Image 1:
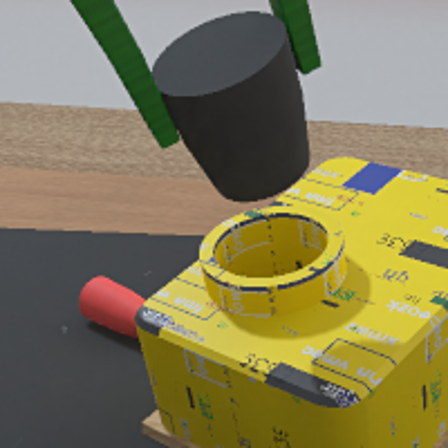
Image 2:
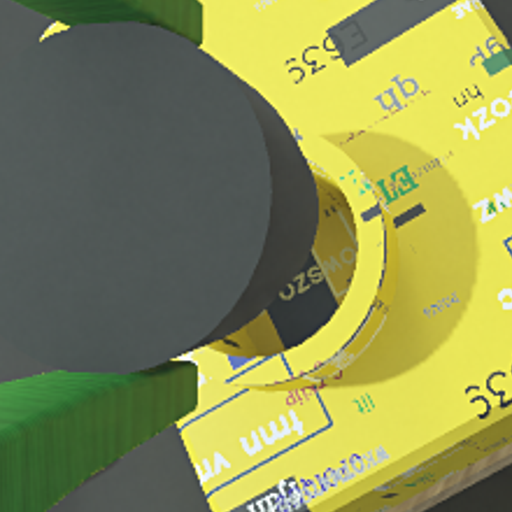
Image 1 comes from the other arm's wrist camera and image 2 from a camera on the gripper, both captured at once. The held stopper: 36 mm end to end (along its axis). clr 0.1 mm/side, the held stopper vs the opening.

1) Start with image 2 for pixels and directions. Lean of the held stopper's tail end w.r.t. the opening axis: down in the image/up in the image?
down

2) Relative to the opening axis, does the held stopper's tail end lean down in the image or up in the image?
down

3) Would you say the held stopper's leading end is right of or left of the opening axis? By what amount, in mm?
4.9 mm right

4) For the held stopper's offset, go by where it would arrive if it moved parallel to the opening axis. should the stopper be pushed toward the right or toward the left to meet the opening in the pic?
toward the left

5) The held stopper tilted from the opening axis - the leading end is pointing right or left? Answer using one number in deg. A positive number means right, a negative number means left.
-3
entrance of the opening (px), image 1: (270, 244)
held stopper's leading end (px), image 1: (262, 169)
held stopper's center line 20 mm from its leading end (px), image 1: (238, 106)
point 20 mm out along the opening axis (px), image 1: (260, 182)
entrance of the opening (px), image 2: (255, 250)
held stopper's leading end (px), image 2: (221, 210)
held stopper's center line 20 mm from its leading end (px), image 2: (163, 202)
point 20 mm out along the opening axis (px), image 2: (205, 219)
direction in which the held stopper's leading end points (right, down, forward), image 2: [0.28, 0.13, 0.95]
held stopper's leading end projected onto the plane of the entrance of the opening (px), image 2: (286, 252)
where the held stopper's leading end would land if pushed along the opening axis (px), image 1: (275, 253)

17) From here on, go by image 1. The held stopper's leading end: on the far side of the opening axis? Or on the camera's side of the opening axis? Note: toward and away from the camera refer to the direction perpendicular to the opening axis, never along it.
camera's side
